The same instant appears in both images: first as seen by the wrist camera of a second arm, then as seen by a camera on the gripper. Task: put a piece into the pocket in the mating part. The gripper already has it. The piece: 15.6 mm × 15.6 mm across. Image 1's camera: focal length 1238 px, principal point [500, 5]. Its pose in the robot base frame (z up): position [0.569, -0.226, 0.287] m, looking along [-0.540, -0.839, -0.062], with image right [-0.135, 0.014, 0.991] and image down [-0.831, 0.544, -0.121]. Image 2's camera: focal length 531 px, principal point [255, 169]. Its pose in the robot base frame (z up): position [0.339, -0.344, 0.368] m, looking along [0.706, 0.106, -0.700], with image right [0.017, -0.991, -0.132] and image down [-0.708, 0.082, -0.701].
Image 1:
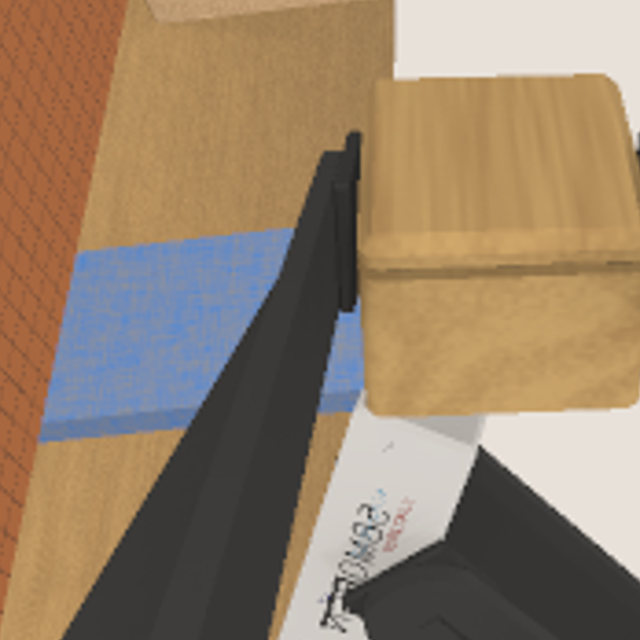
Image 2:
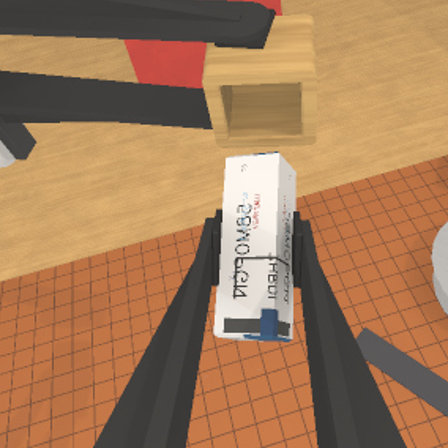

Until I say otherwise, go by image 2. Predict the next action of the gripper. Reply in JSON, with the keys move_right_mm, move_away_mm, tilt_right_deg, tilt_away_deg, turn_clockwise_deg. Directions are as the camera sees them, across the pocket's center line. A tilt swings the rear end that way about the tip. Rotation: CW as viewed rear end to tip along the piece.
{"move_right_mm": -0.2, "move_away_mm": -8.1, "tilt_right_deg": 1, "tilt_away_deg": -16, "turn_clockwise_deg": 15}
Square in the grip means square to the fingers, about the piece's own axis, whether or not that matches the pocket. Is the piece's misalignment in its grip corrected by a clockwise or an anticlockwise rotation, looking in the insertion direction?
Clockwise
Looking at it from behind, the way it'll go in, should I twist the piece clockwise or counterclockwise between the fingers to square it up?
clockwise
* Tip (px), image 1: [431, 385]
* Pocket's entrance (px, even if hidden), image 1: [496, 312]
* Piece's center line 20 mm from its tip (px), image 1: [392, 493]
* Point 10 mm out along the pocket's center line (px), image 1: [495, 370]
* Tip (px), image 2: [262, 162]
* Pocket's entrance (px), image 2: [262, 113]
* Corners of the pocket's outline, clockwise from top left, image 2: [219, 87], [300, 83], [302, 136], [229, 138]
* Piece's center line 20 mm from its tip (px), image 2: [259, 231]
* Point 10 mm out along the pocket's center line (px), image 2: [262, 140]
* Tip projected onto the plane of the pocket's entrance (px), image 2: [262, 131]
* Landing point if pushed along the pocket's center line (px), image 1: [429, 317]
